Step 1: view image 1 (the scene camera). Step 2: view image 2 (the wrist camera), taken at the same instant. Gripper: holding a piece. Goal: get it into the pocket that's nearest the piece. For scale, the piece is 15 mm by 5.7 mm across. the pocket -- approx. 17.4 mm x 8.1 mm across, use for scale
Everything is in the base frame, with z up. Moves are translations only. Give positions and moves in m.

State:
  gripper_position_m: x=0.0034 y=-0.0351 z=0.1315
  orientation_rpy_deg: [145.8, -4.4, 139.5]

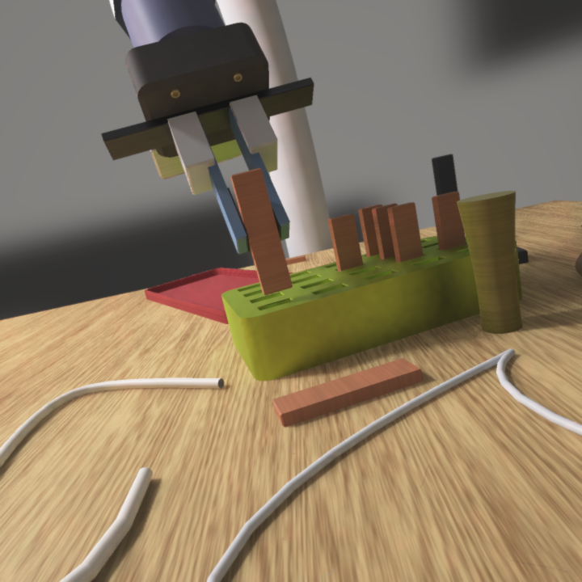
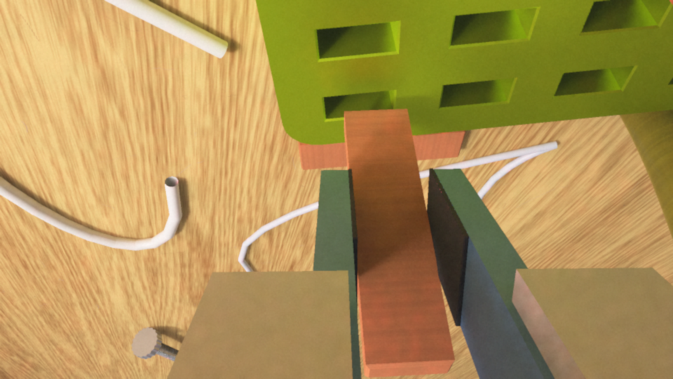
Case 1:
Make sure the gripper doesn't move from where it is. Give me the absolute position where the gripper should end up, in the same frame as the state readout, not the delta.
x=0.0034 y=-0.0351 z=0.1315
